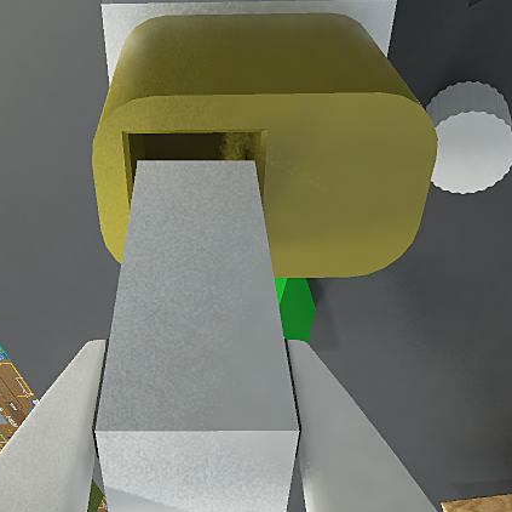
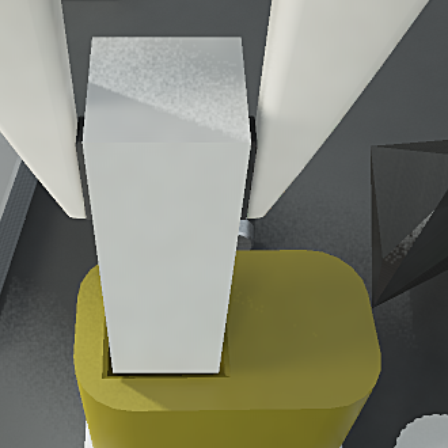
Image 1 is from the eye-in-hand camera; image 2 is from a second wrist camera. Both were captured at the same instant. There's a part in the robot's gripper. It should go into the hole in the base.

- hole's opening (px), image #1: (195, 194)
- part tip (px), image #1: (196, 211)
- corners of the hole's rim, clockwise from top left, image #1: (127, 136), (261, 134), (255, 246), (137, 247)
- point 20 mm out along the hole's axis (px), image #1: (195, 254)
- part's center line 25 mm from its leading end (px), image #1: (196, 292)
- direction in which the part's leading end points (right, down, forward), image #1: [0.00, -0.63, 0.77]
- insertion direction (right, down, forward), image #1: [0.00, -0.63, 0.77]
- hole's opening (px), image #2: (165, 323)
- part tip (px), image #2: (165, 327)
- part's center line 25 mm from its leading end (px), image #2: (166, 253)
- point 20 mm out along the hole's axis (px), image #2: (165, 267)
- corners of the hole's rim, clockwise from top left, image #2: (110, 277), (218, 276), (225, 372), (107, 374)
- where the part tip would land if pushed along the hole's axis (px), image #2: (165, 332)
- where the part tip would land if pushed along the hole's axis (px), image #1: (196, 205)
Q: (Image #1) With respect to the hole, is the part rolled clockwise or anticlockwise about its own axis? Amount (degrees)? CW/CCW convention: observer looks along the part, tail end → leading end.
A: 0.9 deg clockwise
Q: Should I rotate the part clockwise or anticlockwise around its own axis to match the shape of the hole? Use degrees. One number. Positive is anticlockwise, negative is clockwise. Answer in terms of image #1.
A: 0.9
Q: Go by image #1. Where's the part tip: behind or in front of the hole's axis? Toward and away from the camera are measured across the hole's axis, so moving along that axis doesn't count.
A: behind
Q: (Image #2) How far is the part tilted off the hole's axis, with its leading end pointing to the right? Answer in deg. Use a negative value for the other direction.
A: -0.1
